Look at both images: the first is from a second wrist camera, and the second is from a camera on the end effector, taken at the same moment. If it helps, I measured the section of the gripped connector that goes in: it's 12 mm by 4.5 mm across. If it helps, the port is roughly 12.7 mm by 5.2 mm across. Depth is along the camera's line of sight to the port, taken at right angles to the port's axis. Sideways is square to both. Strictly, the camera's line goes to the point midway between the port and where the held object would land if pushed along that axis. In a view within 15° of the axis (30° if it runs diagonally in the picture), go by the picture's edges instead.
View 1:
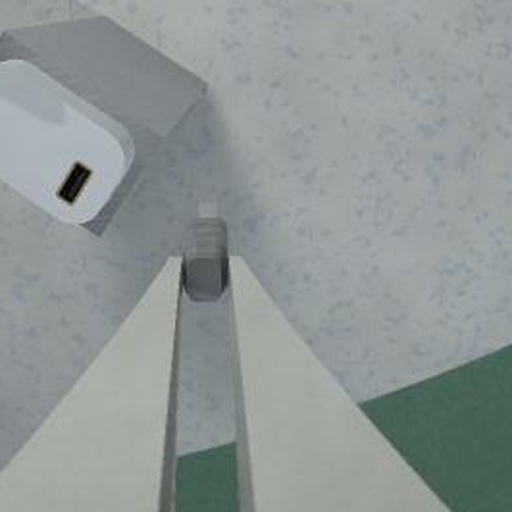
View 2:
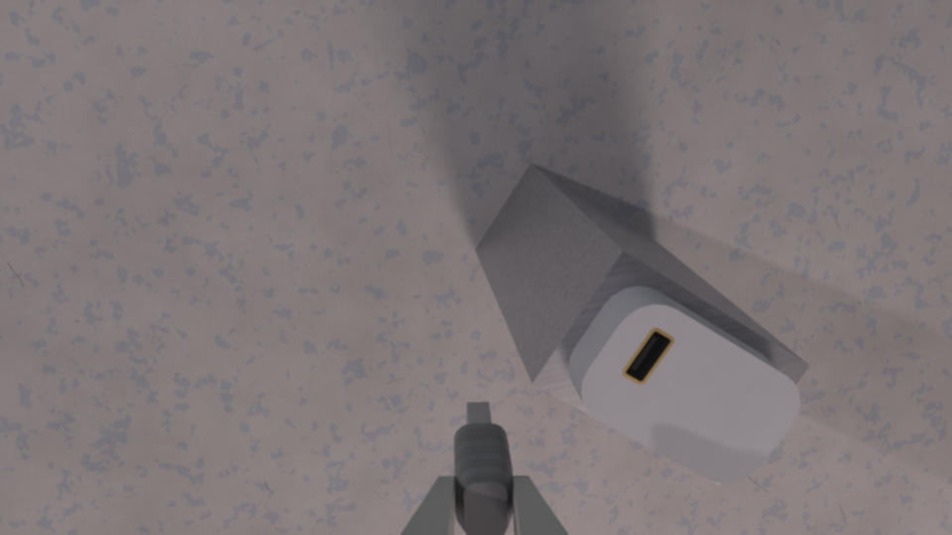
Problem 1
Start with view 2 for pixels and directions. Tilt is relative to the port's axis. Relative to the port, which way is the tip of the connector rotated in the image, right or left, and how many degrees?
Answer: Right, 3 degrees
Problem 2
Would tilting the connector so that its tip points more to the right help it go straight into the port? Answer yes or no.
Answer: no
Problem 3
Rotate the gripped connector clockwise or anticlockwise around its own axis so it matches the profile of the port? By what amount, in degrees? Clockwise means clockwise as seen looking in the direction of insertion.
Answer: 33° clockwise
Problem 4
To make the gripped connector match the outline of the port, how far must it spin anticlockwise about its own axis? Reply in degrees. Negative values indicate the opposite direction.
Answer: -33
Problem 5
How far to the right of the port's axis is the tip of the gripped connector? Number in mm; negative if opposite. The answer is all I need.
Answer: -40.2
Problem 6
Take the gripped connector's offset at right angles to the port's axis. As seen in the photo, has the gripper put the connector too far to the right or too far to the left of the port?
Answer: It has put it too far to the left.
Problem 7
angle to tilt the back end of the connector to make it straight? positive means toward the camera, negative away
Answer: -4°
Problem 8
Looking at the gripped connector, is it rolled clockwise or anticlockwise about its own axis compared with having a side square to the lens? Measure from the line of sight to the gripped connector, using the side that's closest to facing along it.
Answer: Clockwise
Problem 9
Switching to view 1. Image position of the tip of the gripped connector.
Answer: (209, 225)
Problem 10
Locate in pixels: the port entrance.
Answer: (74, 183)
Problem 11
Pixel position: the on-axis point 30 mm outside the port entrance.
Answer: (39, 214)
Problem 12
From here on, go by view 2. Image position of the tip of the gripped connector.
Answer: (478, 429)
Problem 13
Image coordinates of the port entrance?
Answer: (648, 356)
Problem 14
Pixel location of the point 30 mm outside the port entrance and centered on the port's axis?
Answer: (694, 414)
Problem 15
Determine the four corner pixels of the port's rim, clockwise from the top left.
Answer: (654, 330), (671, 340), (641, 382), (624, 372)
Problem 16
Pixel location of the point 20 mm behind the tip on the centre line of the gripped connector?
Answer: (482, 480)
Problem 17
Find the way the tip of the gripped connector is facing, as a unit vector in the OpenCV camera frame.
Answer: [-0.04, -0.25, 0.97]
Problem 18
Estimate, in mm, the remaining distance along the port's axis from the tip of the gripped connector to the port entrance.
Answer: 30.6 mm
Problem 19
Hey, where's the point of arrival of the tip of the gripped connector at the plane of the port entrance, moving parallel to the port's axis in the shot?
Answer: (462, 366)
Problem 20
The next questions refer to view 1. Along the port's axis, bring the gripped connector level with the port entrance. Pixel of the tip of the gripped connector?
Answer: (220, 189)
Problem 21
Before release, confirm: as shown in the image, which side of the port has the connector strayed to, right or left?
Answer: Right
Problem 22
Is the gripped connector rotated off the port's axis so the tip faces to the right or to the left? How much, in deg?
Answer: 5° left
